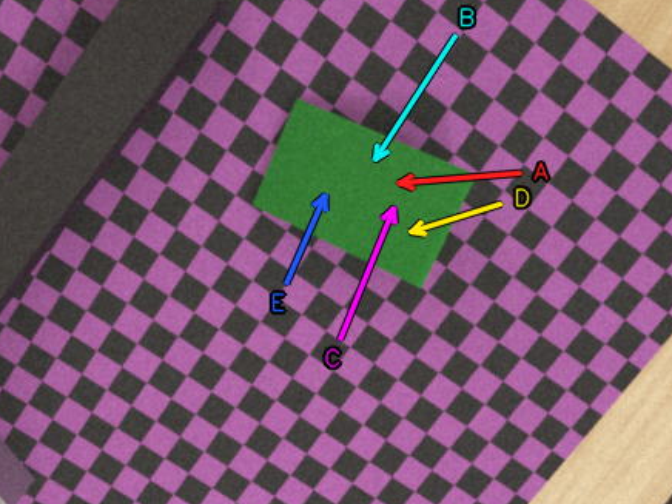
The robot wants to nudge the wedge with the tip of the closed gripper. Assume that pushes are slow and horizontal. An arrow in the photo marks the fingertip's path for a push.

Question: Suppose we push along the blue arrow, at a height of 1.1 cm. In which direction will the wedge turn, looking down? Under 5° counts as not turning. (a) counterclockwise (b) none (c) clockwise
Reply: c
